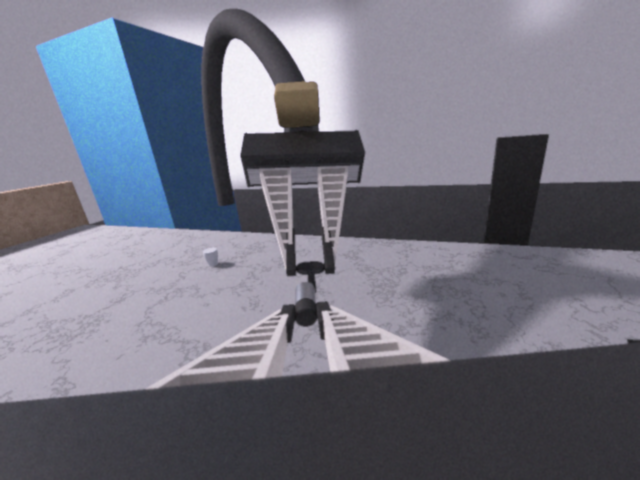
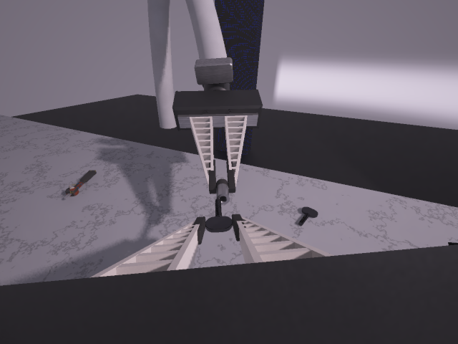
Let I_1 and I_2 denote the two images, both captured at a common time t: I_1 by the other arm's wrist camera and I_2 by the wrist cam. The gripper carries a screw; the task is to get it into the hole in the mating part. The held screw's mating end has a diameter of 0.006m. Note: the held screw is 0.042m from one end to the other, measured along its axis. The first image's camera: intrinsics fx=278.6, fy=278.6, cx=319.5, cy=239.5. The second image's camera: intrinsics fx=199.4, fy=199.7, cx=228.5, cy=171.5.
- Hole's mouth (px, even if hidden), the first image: [305, 290]
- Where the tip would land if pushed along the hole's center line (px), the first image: [312, 291]
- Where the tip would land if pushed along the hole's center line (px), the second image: [218, 200]
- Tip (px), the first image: [312, 291]
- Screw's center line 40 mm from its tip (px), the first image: [310, 264]
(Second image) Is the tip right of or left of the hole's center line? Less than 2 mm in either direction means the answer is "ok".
Left
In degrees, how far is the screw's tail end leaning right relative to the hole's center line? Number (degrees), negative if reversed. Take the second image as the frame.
0
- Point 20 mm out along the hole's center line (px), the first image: [304, 275]
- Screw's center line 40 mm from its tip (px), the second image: [219, 228]
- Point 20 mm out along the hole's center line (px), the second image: [224, 212]
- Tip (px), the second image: [218, 200]
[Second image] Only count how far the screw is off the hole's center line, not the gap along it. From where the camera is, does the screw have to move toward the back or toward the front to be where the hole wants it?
front
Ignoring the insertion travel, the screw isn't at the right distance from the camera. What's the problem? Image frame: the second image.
It's too far from the camera.
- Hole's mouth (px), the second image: [223, 199]
